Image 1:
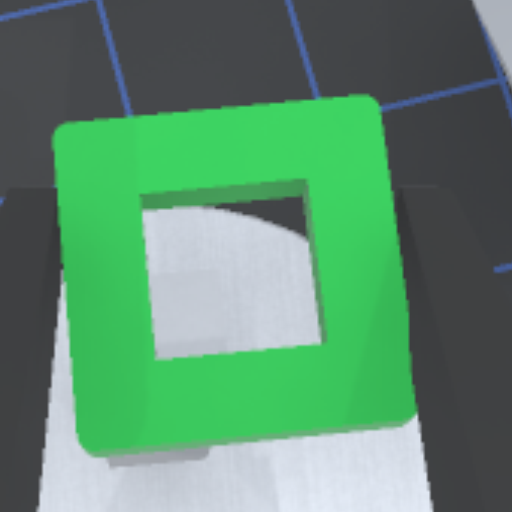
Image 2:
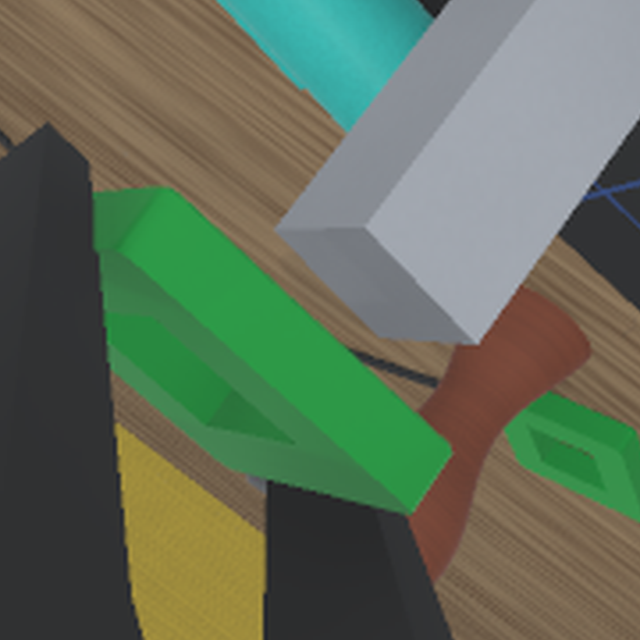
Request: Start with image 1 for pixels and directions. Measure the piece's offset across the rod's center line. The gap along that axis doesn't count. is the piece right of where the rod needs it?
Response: yes
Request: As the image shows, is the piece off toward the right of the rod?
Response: Yes
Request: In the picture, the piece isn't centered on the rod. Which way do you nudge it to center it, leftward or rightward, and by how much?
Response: Leftward, 6.2 mm
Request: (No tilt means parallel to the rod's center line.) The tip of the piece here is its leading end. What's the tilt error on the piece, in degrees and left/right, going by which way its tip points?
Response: 2° right
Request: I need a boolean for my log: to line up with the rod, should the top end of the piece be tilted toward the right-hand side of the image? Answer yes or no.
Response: yes
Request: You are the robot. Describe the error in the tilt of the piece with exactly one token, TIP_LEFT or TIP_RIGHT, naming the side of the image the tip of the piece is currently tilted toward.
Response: TIP_RIGHT
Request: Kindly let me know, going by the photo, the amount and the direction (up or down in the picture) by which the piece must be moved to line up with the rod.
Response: Down, 3.6 mm
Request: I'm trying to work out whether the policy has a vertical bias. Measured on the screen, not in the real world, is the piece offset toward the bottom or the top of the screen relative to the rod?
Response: Top
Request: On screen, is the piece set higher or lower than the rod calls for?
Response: higher
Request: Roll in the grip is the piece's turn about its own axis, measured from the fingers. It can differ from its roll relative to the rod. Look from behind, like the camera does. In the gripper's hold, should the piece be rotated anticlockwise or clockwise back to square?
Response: It should be rotated clockwise by 6 degrees.
